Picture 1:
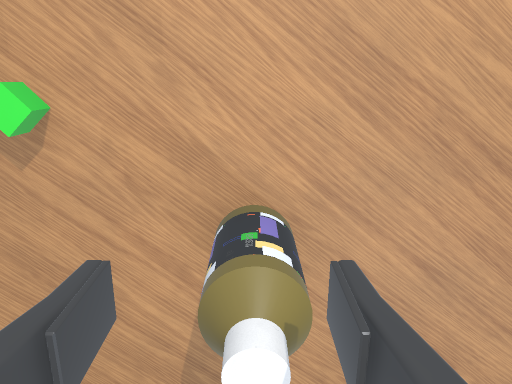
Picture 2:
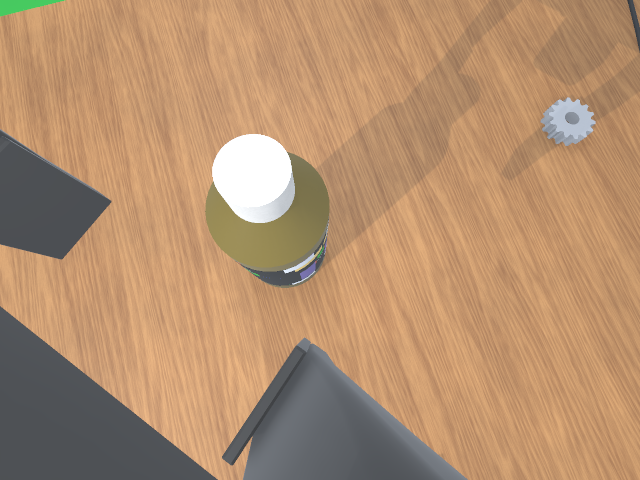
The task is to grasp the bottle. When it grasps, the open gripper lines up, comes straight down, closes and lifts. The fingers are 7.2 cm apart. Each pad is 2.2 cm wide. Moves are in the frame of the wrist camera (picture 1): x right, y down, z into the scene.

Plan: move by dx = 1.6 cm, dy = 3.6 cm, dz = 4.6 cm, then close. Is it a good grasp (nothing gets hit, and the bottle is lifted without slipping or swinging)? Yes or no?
Yes

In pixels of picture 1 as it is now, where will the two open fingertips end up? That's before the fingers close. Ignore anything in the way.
(185, 342) and (344, 342)

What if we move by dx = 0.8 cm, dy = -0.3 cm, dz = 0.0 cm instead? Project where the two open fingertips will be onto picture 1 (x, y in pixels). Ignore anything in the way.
(136, 280) and (350, 280)

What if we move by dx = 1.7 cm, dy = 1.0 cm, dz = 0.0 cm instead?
(163, 318) and (377, 318)
